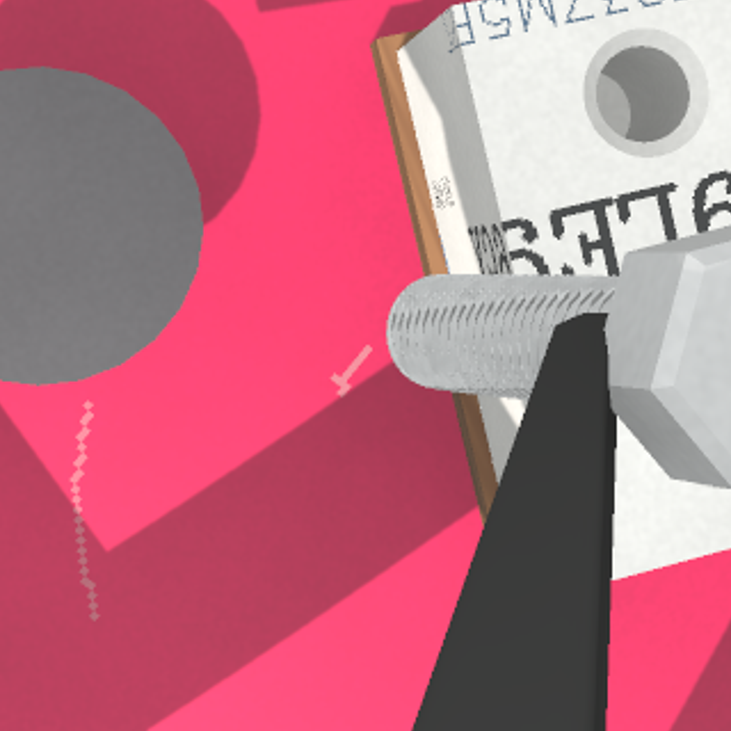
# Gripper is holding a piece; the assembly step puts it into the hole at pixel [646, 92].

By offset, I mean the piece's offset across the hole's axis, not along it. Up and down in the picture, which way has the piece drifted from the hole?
Down
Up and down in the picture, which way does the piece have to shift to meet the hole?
Up
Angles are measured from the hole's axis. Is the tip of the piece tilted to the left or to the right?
The tip is tilted to the left.
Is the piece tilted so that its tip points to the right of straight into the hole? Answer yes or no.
no
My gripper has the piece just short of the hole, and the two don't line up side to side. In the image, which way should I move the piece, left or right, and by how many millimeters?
Right, 22.8 mm
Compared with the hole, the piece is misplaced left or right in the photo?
Left
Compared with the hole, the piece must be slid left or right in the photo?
Right
